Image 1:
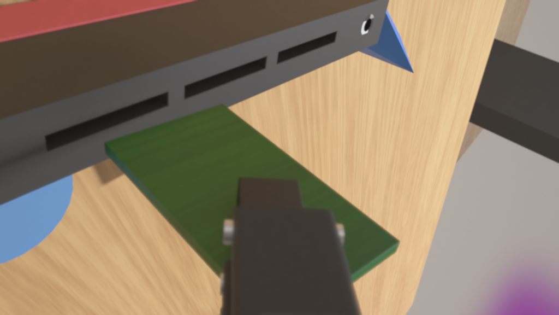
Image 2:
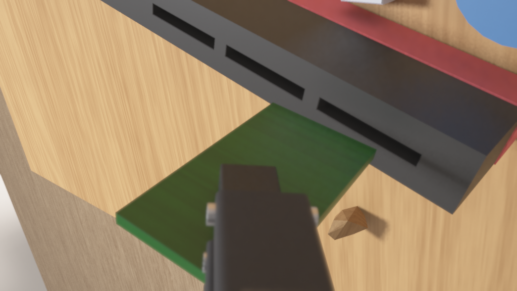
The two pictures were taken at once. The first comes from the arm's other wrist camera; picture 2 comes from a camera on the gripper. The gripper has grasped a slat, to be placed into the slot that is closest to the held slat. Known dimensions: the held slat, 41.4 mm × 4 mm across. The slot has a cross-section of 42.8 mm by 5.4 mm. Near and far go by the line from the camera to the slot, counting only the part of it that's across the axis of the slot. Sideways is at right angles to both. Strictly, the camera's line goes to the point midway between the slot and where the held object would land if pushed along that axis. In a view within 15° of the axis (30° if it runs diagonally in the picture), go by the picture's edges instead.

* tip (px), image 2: (321, 129)
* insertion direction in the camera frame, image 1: [-0.76, -0.47, 0.46]
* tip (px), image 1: (167, 126)
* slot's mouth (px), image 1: (113, 119)
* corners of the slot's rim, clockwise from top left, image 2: (319, 97), (421, 154), (415, 167), (316, 109)
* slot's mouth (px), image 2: (365, 130)
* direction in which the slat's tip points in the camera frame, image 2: [0.55, -0.44, 0.71]
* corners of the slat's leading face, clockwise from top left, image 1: (103, 141), (222, 103), (221, 113), (104, 152)
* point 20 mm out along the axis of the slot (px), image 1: (154, 149)
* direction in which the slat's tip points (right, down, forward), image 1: [-0.66, -0.52, 0.54]
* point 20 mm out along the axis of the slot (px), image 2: (334, 152)
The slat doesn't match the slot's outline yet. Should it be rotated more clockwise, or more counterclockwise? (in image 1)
It should be rotated more clockwise.
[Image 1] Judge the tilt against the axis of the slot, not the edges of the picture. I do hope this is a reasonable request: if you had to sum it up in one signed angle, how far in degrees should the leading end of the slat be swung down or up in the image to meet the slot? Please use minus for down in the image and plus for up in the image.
-6°
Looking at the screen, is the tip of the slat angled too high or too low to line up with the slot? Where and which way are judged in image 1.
Too high
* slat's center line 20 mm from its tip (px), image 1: (204, 160)
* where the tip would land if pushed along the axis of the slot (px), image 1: (141, 109)
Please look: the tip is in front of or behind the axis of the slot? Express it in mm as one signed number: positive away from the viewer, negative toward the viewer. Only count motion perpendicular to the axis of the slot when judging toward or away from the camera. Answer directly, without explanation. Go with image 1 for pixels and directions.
7.3
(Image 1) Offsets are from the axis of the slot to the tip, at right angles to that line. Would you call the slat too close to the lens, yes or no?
No
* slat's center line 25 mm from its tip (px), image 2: (285, 161)
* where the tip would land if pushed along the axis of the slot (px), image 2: (341, 116)
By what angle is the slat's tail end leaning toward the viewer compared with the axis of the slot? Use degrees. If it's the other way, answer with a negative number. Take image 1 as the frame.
5
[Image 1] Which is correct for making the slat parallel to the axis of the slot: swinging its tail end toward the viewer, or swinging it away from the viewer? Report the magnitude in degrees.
5 degrees away
